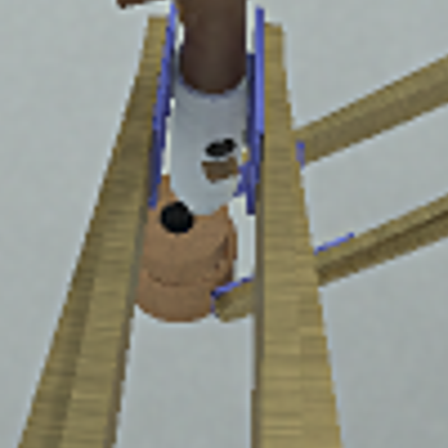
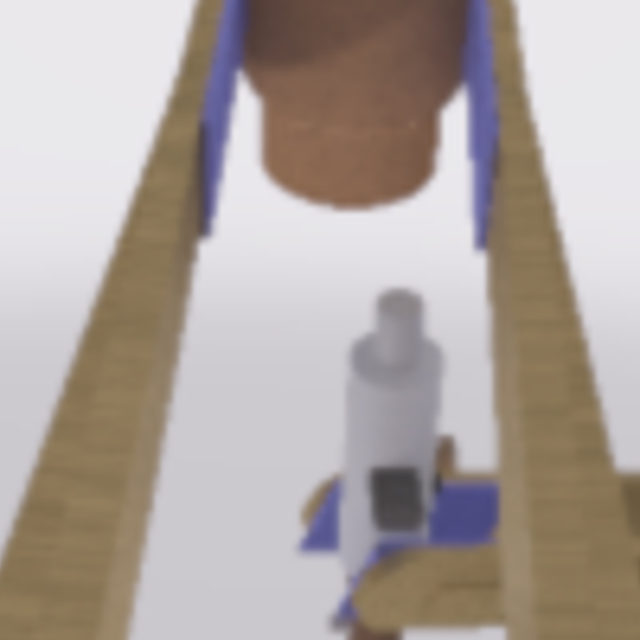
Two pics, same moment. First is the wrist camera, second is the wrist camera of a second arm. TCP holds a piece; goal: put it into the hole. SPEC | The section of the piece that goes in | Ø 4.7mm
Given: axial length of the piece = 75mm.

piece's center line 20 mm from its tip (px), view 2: [389, 454]
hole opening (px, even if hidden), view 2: [349, 158]
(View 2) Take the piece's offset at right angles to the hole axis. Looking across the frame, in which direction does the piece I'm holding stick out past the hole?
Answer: To the right.
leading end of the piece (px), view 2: [400, 302]
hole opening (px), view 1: [177, 217]
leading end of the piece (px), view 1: [202, 201]
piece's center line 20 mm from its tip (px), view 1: [207, 131]
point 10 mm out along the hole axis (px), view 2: [344, 246]
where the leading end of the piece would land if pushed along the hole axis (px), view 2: [410, 172]
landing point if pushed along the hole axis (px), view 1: [201, 243]
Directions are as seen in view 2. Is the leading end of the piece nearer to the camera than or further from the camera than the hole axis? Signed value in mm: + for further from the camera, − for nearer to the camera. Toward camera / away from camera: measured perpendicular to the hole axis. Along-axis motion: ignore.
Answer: -2
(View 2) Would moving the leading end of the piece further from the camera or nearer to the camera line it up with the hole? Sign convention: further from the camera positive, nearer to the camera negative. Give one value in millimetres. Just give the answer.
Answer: 2
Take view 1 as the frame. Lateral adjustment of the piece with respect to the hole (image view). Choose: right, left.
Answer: Left
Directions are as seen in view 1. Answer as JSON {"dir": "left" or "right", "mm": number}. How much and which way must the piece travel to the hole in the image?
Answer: {"dir": "left", "mm": 4}
